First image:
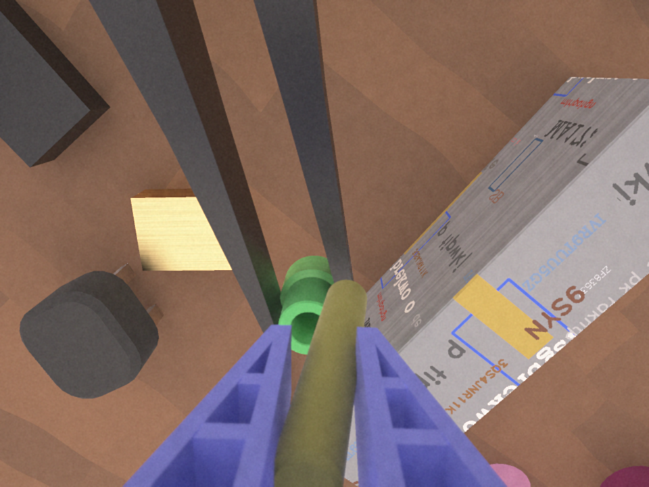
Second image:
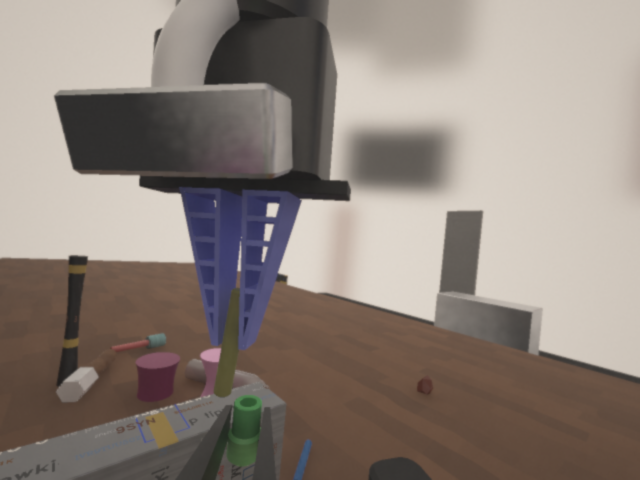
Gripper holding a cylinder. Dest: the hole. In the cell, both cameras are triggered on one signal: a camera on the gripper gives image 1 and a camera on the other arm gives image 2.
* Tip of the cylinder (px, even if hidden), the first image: (347, 297)
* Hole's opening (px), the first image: (308, 328)
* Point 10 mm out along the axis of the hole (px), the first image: (305, 351)
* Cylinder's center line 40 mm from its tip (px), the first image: (318, 423)
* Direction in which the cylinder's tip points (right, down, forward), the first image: [0.14, -0.30, 0.94]
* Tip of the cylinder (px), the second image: (222, 393)
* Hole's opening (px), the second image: (248, 401)
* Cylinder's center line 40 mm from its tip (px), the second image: (236, 311)
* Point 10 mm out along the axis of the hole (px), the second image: (250, 382)
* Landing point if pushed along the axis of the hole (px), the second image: (220, 412)
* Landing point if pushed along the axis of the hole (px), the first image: (346, 279)
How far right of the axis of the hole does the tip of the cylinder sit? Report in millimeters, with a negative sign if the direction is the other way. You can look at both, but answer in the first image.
8.0
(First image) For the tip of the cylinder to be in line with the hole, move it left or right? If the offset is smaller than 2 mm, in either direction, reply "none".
Left
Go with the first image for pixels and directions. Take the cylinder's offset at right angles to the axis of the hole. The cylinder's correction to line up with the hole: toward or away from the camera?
Away
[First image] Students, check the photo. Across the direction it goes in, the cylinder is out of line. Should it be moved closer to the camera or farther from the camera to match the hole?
Farther
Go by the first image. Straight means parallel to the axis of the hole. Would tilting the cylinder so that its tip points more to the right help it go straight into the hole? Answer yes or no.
no
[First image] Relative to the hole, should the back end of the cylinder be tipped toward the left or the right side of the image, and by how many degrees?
Toward the right side, 5.7 degrees
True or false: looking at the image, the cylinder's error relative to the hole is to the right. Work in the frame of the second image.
False
